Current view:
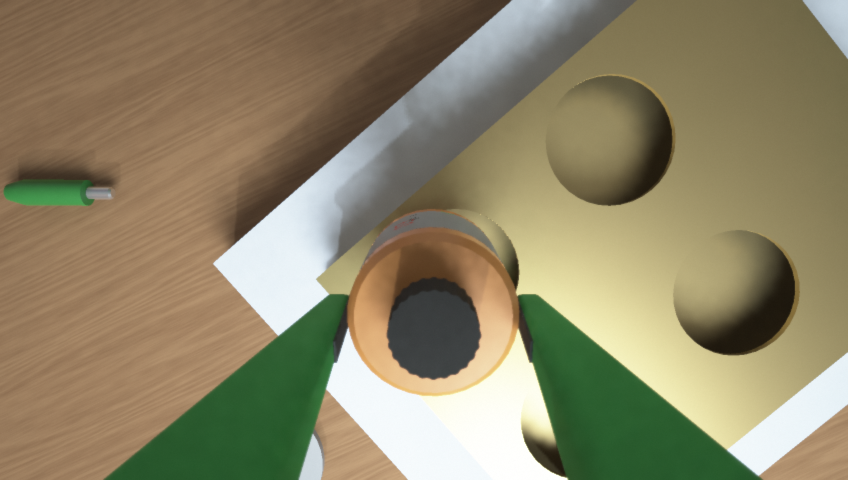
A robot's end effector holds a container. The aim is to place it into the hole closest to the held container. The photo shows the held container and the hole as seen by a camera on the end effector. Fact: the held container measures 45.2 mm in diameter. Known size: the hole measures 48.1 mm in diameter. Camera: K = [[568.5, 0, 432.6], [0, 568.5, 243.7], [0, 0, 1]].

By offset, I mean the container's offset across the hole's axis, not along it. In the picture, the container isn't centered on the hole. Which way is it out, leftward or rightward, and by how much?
Leftward, 8.9 mm
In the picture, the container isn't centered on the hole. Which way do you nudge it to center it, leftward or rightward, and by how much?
Rightward, 8.9 mm
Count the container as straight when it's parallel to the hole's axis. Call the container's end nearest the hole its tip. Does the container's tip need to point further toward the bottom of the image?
Yes
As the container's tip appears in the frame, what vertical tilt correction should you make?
Tip tilted down
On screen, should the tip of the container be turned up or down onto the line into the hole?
down
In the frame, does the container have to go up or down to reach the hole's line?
It has to go down in the frame.
